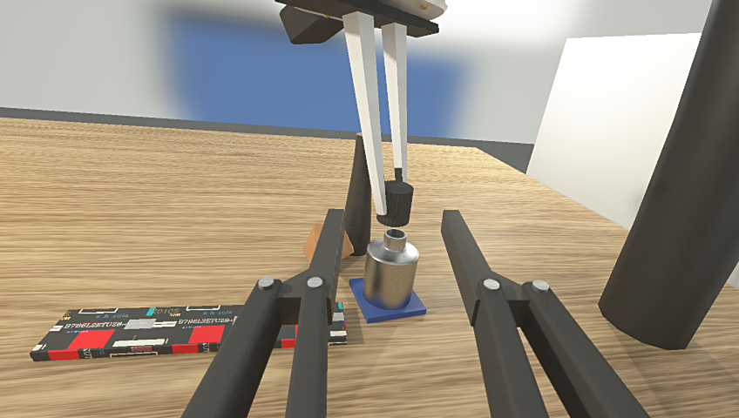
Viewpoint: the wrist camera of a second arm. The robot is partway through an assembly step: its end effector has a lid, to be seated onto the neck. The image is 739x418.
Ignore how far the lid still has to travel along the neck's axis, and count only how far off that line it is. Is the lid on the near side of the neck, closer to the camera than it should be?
Yes
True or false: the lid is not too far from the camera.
True
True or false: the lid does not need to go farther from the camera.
False
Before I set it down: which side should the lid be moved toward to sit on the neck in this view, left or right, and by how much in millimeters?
Right, 3.5 millimeters
